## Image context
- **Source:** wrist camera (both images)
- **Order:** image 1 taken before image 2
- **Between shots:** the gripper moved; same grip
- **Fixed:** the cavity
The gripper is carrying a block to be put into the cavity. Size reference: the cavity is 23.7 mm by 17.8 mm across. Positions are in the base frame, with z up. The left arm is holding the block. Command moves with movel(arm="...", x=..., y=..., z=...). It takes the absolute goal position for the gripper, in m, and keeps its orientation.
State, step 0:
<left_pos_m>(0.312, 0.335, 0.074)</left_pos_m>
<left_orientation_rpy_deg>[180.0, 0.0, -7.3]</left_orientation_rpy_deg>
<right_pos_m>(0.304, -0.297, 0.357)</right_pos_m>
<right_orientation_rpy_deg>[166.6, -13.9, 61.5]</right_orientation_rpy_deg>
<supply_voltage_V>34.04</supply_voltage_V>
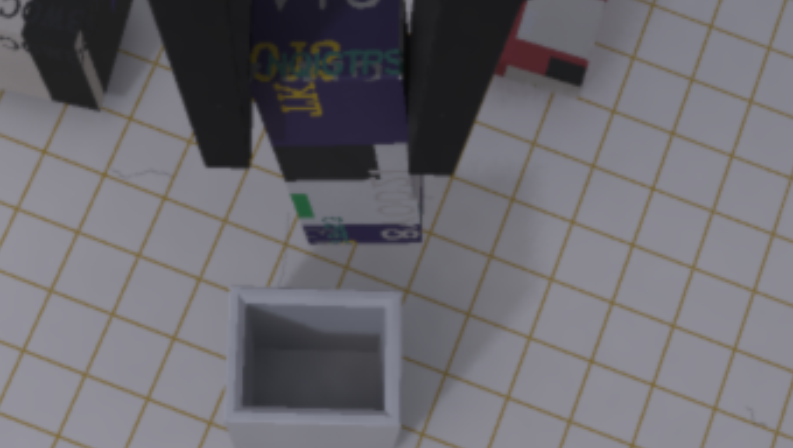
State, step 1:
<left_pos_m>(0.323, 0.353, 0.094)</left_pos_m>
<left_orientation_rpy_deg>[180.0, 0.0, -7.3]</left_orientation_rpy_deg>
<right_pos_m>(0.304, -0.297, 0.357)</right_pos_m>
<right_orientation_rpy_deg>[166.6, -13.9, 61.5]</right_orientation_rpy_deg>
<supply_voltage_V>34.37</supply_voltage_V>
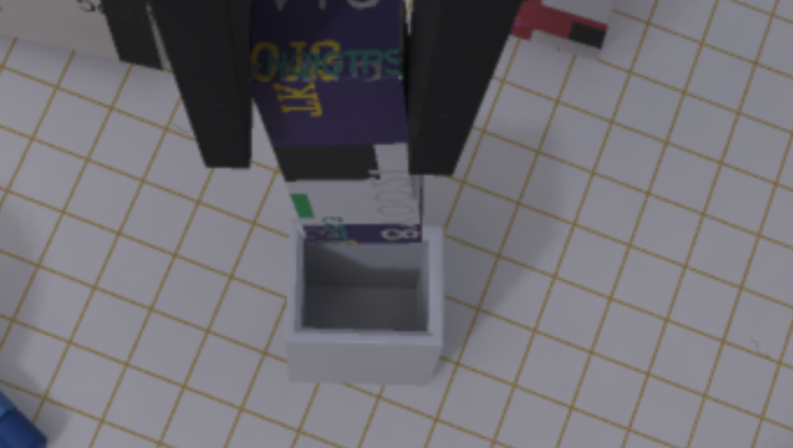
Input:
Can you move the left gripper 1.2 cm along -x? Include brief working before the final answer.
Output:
Now at (0.323, 0.353, 0.094)
Move by (-0.012, 0.000, 0.000)
x: 0.323 - 0.012 = 0.311
y: 0.353 + 0.000 = 0.353
z: 0.094 + 0.000 = 0.094
Answer: movel(arm="left", x=0.311, y=0.353, z=0.094)
